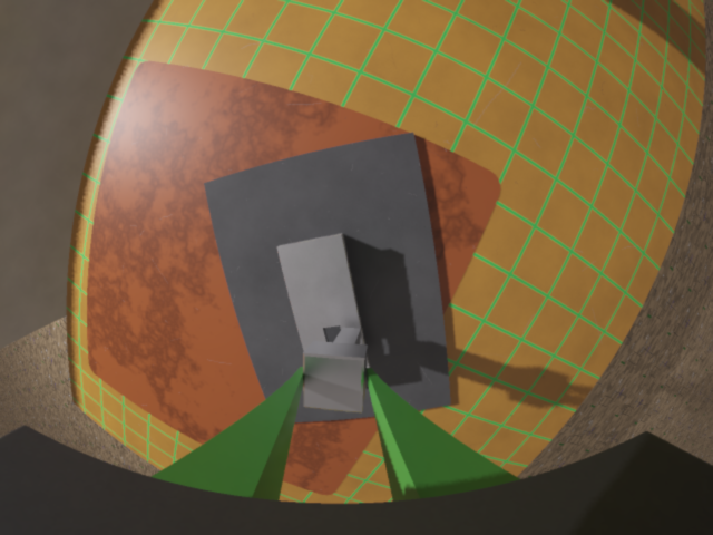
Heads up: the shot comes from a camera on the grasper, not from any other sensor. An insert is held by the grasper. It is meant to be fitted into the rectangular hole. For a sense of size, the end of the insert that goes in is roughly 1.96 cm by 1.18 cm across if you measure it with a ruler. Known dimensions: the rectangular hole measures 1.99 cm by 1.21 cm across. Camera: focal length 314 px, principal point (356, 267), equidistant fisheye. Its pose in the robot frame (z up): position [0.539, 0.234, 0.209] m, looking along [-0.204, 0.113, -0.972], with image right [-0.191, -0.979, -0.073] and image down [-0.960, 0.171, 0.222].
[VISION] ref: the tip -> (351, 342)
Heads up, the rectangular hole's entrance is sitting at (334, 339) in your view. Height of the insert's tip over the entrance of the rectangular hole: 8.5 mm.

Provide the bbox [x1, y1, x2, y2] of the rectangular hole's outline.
[322, 325, 345, 353]
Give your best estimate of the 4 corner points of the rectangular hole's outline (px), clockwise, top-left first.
(322, 327), (339, 325), (345, 351), (329, 353)
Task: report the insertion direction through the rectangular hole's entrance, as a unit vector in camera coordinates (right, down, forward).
[0.07, -0.22, 0.97]
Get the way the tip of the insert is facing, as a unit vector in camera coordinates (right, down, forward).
[0.10, -0.04, 0.99]
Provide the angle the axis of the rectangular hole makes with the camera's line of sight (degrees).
27
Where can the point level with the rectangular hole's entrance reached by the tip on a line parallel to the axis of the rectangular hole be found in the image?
(352, 336)
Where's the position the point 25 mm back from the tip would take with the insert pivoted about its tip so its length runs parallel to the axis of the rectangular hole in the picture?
(347, 360)
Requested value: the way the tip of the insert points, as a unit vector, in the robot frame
[-0.18, 0.00, -0.98]
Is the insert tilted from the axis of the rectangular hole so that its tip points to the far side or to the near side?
Far side
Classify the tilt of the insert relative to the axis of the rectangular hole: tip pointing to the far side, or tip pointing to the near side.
Far side
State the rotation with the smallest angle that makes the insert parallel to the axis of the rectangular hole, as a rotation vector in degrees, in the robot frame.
[0, -11, 0]
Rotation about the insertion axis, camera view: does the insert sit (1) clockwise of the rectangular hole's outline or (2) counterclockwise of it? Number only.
1
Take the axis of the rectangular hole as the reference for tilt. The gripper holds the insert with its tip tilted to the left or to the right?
The tip is tilted to the right.
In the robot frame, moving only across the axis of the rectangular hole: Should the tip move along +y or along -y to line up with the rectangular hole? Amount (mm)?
12.8 mm +y
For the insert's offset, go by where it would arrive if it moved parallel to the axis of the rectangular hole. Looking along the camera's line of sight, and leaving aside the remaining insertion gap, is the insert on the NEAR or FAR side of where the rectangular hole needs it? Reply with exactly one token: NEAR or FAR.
NEAR
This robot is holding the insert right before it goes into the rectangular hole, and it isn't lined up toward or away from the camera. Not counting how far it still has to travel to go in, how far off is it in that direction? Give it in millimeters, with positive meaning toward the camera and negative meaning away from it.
+5.8 mm
